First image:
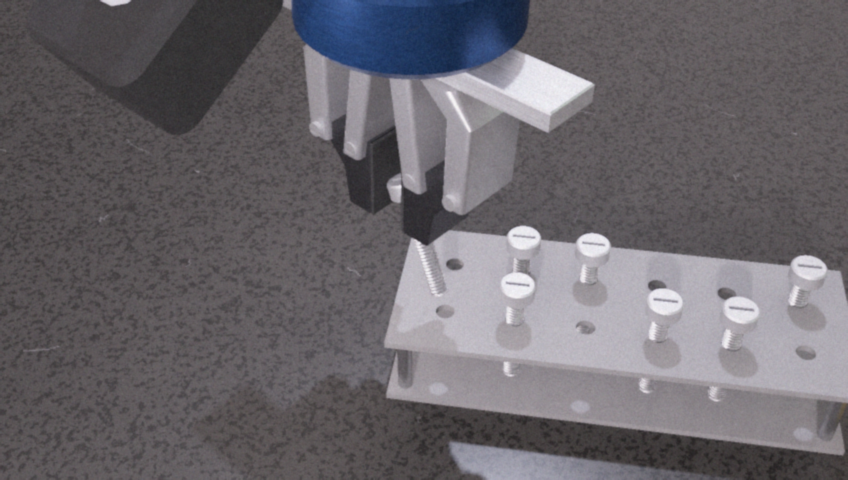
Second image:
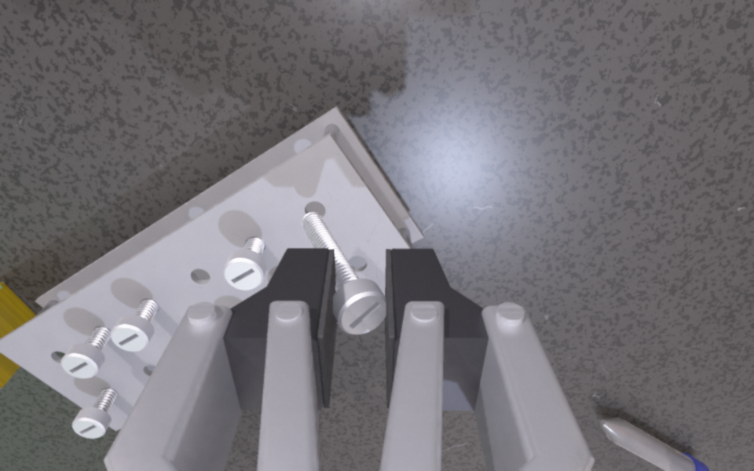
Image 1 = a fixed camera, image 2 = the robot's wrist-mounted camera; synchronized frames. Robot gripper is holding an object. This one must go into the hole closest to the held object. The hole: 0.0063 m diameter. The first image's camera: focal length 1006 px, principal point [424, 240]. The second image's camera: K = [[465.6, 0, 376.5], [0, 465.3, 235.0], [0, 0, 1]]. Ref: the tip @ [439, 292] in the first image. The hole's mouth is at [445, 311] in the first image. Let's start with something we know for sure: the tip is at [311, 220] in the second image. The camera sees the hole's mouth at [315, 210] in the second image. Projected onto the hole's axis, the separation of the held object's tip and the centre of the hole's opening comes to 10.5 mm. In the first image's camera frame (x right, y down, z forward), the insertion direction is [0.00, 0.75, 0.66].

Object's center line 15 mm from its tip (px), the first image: [427, 252]
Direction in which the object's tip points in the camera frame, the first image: [0.27, 0.87, 0.42]
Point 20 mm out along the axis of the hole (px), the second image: [307, 247]
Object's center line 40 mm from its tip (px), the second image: [362, 311]
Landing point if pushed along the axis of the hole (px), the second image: [315, 203]
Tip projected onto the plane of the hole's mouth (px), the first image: [439, 315]
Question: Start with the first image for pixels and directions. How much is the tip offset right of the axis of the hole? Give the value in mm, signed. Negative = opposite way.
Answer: -1.8
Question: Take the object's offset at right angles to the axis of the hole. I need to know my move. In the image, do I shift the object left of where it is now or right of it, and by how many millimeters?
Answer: Right of it, 1.8 mm
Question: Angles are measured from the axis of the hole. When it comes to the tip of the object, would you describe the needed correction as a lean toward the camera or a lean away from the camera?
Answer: Away
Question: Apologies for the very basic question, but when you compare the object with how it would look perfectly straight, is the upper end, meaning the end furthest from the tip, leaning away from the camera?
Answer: Yes
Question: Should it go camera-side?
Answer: No.
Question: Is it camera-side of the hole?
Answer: Yes.
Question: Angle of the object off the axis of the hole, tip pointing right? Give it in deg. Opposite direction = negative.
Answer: 16
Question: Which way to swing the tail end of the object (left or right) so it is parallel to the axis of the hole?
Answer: Right
